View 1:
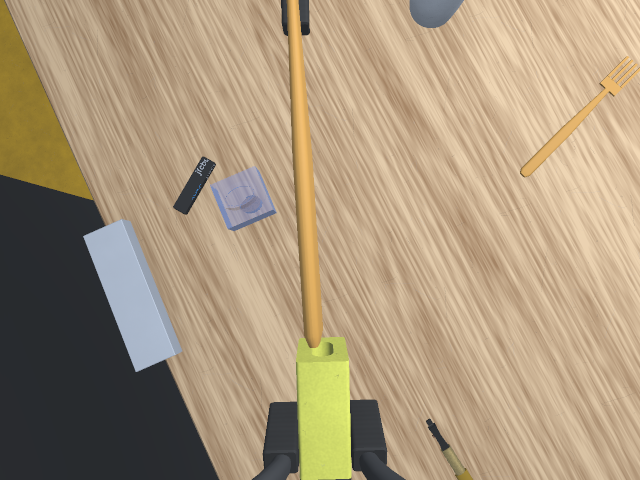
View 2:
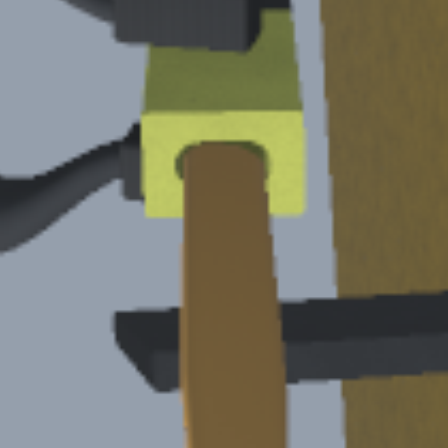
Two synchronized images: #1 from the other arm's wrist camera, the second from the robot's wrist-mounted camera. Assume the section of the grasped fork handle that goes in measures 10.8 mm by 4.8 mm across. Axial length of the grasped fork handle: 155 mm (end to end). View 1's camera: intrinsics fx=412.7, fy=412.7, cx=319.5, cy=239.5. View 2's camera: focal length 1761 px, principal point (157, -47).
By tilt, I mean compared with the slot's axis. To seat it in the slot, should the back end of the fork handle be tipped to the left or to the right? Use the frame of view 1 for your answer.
right
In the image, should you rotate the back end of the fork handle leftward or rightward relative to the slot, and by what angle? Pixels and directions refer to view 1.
Rightward, 2°
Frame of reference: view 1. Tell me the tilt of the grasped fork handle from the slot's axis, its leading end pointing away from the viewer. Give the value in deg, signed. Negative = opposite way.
-1
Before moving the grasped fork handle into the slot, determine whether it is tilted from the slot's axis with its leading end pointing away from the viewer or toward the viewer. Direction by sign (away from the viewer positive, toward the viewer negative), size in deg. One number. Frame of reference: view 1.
-1
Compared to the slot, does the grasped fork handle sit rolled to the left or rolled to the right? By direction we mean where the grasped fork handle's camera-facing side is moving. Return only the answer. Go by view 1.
left
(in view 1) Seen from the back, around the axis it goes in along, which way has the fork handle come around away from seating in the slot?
Clockwise
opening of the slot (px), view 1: (322, 348)
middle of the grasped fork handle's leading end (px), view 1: (314, 344)
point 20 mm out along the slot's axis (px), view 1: (320, 286)
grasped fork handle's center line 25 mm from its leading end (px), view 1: (309, 265)
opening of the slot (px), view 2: (223, 165)
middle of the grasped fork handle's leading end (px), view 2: (223, 154)
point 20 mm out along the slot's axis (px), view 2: (223, 238)
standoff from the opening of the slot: 1.3 mm
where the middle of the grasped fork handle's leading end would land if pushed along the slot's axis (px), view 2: (223, 149)
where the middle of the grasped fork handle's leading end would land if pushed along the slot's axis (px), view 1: (314, 348)
